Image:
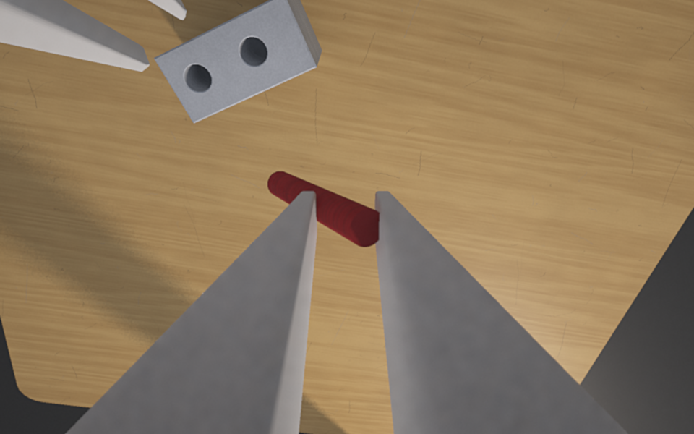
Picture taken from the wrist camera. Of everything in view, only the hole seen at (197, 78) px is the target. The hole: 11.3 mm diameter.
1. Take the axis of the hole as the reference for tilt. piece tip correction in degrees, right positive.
27
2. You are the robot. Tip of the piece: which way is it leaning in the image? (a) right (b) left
b
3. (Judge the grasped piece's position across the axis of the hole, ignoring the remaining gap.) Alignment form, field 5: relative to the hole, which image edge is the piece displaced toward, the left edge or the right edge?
Right edge
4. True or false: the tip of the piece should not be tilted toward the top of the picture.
False
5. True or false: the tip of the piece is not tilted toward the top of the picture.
True
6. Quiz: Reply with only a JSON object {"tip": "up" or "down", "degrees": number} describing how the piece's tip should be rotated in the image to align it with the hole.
{"tip": "up", "degrees": 12}
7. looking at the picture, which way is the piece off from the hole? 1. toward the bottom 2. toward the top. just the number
1
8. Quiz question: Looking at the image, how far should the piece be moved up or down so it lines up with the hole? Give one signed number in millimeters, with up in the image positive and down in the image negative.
+30.1 mm
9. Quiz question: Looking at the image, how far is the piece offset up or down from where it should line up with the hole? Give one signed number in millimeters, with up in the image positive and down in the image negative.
-30.1 mm
